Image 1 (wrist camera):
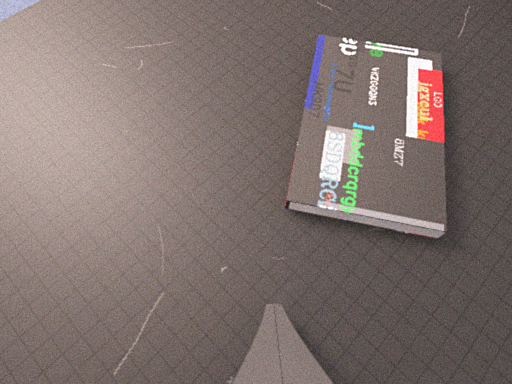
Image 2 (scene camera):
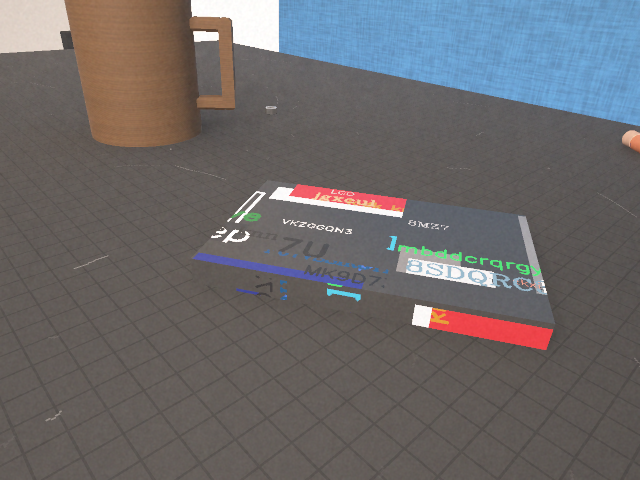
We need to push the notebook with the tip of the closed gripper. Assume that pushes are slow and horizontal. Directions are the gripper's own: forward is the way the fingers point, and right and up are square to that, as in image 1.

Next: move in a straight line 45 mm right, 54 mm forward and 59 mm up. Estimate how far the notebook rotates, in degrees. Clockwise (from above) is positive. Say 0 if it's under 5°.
0

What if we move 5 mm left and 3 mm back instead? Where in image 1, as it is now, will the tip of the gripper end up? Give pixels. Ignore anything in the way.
[263, 318]

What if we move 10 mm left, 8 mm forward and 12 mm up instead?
[251, 283]
